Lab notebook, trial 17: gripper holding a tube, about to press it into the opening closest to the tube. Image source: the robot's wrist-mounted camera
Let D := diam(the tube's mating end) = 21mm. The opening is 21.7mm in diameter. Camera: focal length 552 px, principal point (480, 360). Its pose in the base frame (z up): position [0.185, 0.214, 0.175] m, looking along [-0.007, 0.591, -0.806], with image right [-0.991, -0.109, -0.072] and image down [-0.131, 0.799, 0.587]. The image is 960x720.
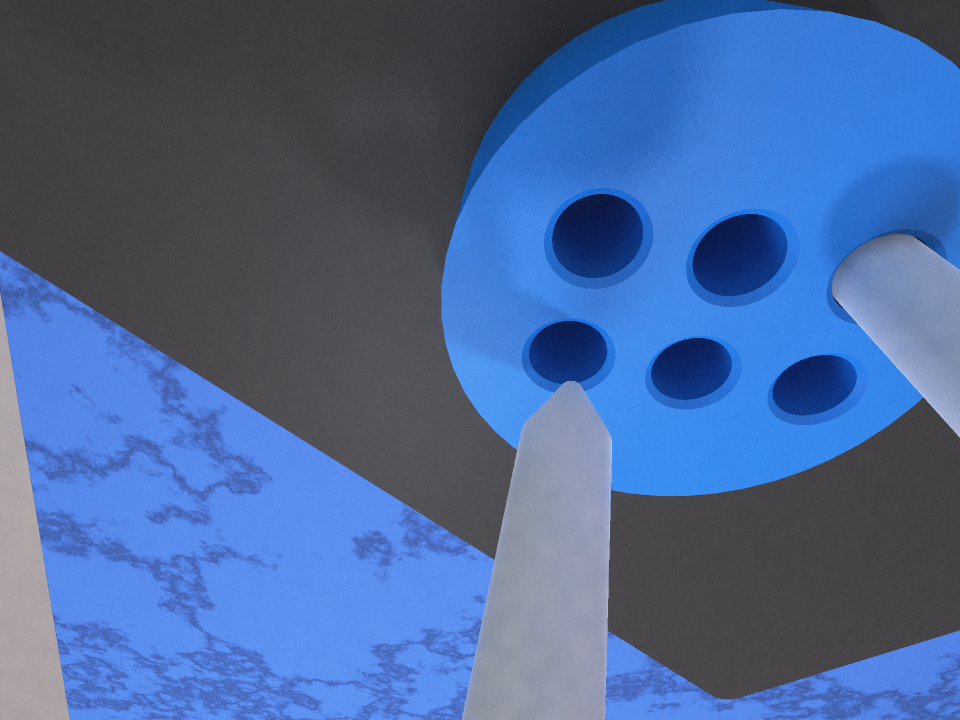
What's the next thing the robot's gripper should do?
Tilt the tube's rear end 8 degrees to the right, pivoting on its leading end. Then slide it straight in.

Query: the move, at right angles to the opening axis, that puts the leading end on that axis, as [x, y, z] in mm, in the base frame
[0.1, -0.1, 0.0]

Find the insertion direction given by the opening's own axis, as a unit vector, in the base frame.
[0.00, 0.00, -1.00]

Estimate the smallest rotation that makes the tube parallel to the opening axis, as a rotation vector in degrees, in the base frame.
[3, -7, 0]
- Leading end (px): (571, 388)
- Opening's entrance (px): (568, 358)
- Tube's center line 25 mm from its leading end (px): (563, 461)
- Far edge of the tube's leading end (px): (572, 396)
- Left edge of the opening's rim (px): (529, 361)
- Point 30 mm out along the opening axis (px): (575, 433)
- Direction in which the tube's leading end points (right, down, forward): [0.20, -0.61, 0.77]

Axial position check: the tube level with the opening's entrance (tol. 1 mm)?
No
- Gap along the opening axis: 13.4 mm
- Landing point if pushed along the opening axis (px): (568, 358)
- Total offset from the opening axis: 0.1 mm
